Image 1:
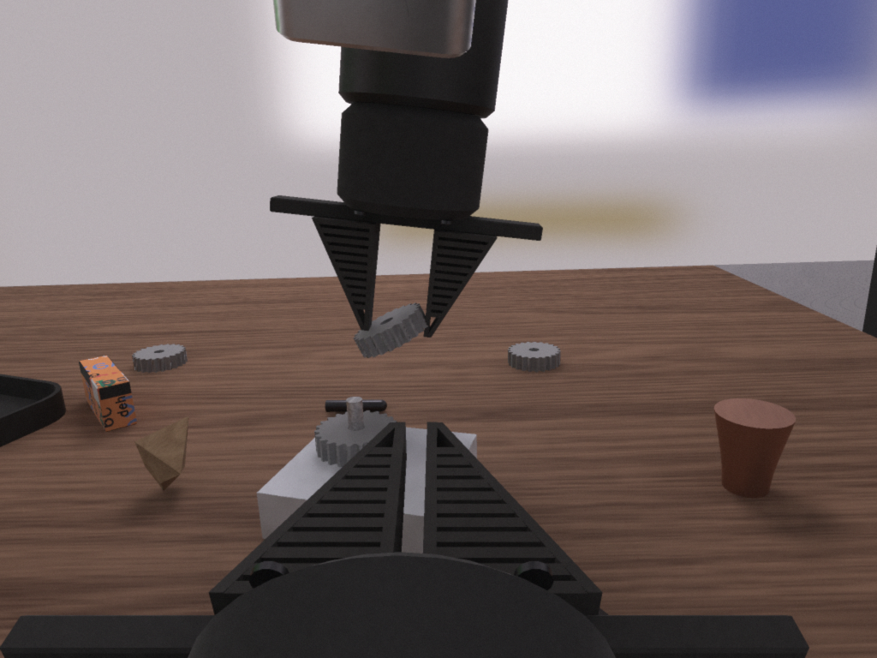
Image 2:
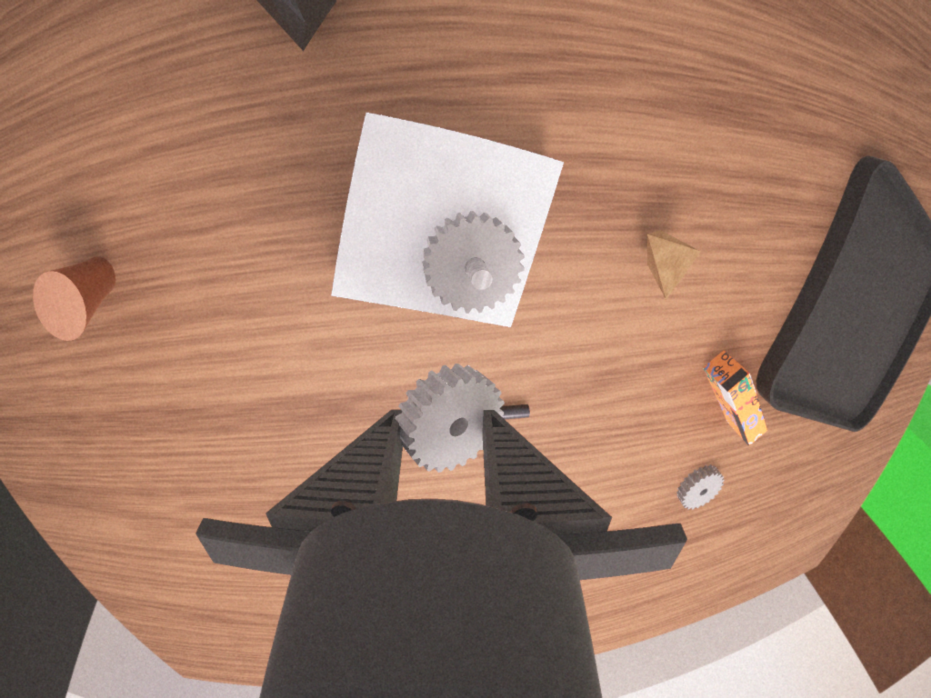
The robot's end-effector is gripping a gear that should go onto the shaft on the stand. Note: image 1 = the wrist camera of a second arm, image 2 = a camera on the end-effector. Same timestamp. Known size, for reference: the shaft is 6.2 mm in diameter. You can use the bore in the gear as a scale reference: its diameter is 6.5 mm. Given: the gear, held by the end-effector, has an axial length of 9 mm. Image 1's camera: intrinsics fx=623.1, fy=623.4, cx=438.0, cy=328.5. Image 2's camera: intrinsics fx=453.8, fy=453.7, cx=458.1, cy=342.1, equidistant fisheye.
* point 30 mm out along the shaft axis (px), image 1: [348, 326]
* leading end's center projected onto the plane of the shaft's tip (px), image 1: [397, 366]
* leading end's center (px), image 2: [443, 411]
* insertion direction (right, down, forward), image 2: [-0.13, -0.47, 0.87]
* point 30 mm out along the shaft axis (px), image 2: [504, 324]
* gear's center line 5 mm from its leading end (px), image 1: [390, 328]
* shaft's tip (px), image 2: [482, 279]
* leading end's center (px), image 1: [395, 338]
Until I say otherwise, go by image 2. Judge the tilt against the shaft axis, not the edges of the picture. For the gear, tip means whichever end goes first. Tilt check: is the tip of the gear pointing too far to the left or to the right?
left
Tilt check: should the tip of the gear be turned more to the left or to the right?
right
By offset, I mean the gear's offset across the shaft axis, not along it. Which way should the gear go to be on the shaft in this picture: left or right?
right
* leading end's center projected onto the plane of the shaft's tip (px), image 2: [439, 387]
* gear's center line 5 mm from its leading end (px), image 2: [451, 420]
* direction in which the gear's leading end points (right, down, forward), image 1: [0.44, 0.86, 0.26]
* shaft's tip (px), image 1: [354, 399]
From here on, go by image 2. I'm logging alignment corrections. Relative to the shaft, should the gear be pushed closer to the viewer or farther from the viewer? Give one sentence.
It should be pushed closer to the viewer.
